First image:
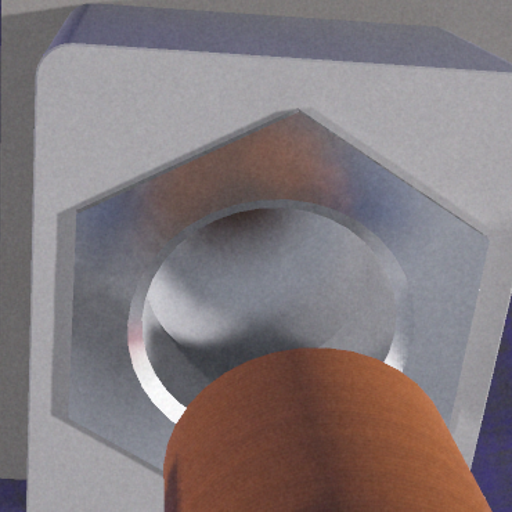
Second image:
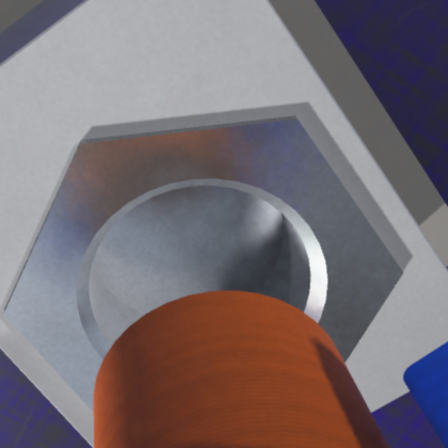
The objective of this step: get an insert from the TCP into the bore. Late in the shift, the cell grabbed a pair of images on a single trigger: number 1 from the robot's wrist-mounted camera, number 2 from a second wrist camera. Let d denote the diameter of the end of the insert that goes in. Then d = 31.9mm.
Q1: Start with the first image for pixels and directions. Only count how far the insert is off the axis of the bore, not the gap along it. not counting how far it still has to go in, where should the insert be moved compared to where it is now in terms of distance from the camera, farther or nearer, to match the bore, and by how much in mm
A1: nearer, 2.1 mm
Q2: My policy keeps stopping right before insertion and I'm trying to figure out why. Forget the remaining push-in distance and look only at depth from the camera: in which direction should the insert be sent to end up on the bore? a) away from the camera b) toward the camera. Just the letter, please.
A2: b
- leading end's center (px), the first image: (306, 472)
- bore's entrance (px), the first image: (270, 332)
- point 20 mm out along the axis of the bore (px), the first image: (293, 420)
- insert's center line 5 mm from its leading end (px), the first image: (314, 504)
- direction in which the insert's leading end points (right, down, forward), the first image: [0.00, -0.33, 0.94]
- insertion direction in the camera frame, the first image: [0.00, -0.33, 0.94]
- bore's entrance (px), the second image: (201, 293)
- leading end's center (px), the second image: (219, 400)
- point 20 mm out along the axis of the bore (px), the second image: (223, 374)
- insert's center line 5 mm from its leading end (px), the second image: (226, 429)
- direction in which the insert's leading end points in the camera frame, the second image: [0.00, -0.33, 0.94]
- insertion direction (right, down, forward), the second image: [0.00, -0.33, 0.94]
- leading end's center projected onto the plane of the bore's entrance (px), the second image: (190, 287)
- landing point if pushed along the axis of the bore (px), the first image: (274, 345)
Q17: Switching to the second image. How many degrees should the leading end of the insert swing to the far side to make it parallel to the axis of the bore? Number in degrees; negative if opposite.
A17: 0
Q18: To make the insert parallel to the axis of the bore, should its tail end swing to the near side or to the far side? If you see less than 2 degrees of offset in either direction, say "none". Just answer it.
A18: none
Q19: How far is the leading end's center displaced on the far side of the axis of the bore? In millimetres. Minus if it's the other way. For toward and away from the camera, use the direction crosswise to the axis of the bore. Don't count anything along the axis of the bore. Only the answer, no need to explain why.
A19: -1.6
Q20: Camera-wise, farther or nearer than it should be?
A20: Nearer
